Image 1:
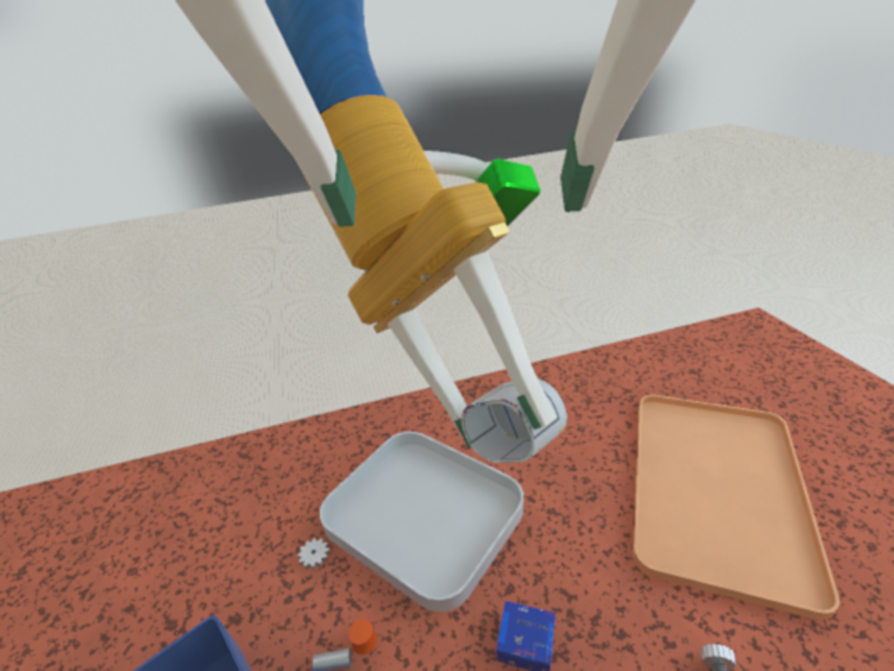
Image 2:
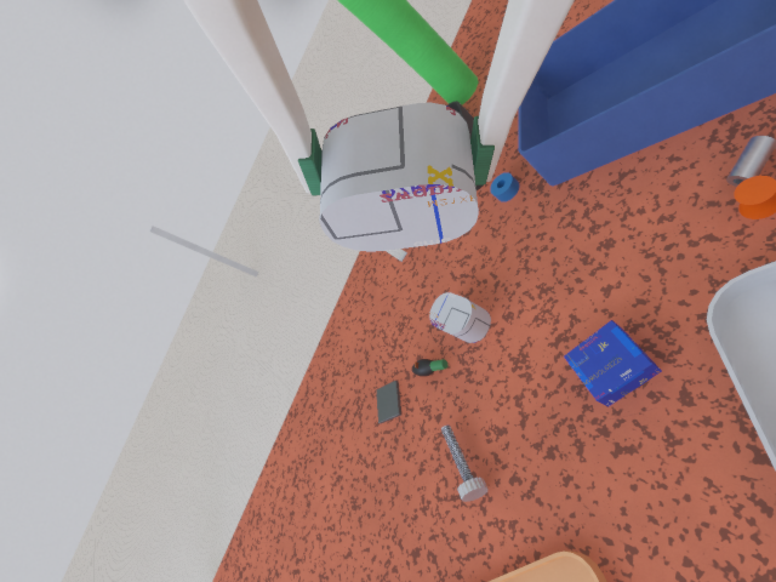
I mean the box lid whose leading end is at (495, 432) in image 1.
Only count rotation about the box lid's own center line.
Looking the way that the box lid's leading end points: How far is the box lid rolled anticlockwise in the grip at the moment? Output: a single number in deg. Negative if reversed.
8
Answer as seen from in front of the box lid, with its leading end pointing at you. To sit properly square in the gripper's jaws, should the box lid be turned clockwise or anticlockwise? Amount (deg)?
anticlockwise, 8°
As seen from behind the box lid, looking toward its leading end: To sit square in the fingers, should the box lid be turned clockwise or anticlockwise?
clockwise
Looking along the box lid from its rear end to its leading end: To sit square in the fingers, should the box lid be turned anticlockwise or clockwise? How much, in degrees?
clockwise, 8°
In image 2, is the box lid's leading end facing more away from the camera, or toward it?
away
